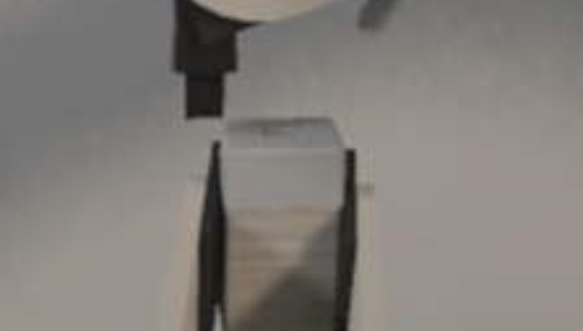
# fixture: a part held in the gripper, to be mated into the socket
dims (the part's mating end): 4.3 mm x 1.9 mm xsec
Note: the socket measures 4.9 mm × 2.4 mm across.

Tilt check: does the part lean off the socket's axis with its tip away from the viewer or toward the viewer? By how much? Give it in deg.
0°
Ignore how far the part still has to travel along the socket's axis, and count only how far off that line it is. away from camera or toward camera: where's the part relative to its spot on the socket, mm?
toward camera, 1.6 mm
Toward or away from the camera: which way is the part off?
Toward the camera
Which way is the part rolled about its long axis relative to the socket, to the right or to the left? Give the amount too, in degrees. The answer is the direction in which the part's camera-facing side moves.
Unclear from this view: somewhere between 12° left and 19° right. I'd look again from closer, or from another side.
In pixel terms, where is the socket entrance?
(282, 132)
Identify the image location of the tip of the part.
(203, 116)
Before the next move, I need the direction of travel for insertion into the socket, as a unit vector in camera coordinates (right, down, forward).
[-0.05, 0.95, 0.30]
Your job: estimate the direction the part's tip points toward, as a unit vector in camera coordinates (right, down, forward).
[-0.05, 0.95, 0.30]
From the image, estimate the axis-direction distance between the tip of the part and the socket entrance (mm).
2.4 mm
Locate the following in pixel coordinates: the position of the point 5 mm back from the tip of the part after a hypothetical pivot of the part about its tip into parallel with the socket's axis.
(204, 72)
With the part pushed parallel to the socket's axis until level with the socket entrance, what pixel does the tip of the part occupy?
(203, 136)
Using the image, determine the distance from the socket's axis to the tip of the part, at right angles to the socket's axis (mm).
8.8 mm
